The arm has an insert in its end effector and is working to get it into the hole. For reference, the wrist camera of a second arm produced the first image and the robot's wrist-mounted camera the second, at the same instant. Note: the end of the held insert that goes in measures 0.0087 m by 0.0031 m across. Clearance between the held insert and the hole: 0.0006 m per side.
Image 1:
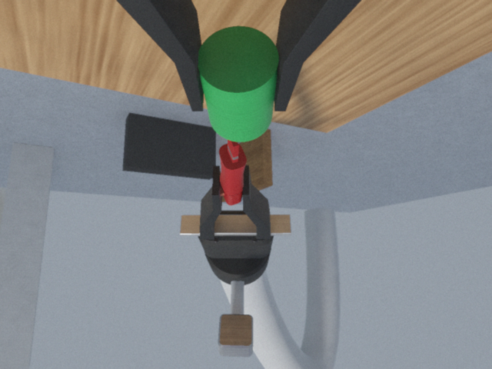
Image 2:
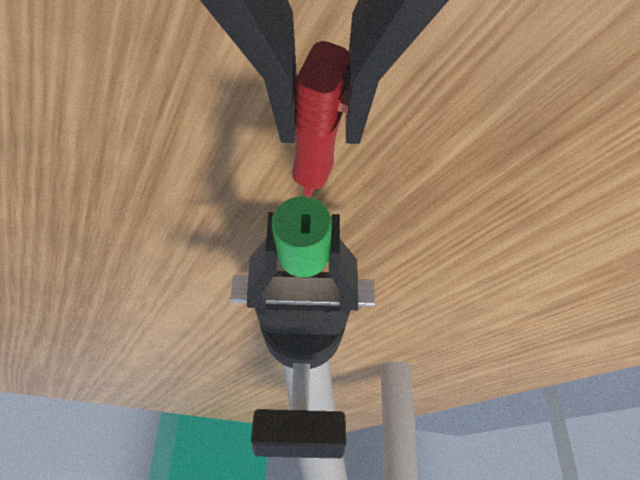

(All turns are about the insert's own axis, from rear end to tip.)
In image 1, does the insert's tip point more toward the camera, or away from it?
toward
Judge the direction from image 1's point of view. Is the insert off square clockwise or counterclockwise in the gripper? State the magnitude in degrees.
counterclockwise, 21 degrees
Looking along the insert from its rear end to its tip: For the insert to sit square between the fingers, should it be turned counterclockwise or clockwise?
counterclockwise
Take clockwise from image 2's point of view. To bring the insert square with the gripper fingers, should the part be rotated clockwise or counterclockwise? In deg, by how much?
counterclockwise, 21 degrees
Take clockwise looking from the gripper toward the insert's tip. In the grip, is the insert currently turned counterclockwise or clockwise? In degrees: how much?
clockwise, 21 degrees
